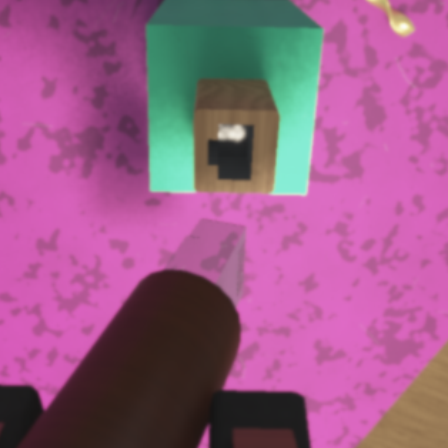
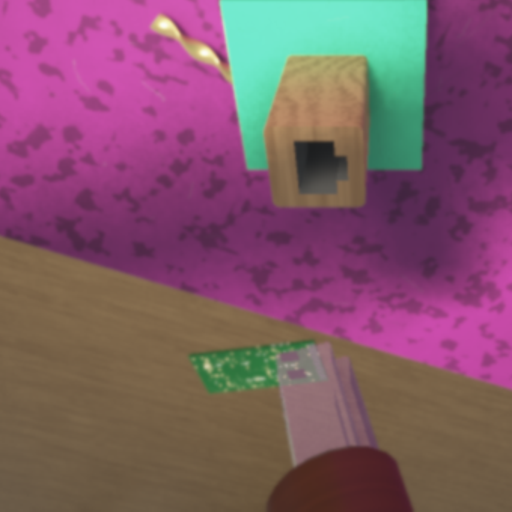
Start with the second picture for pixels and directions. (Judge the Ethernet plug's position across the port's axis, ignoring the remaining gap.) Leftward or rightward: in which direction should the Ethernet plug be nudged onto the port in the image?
Leftward
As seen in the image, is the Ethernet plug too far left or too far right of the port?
Too far right
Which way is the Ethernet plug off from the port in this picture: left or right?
right
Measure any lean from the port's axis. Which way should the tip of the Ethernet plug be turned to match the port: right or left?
Right
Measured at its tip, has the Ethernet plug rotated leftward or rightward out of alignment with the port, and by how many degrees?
Leftward, 17°
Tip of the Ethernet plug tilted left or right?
Left
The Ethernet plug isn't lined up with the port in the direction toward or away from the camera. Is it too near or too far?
Too near
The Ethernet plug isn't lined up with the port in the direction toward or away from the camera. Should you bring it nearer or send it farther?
Farther
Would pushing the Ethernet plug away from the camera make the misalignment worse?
No
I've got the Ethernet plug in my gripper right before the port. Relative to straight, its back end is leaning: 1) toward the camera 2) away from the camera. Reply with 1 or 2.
1
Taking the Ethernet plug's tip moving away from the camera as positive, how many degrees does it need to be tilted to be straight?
-8°
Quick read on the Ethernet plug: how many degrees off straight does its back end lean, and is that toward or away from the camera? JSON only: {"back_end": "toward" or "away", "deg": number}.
{"back_end": "toward", "deg": 8}
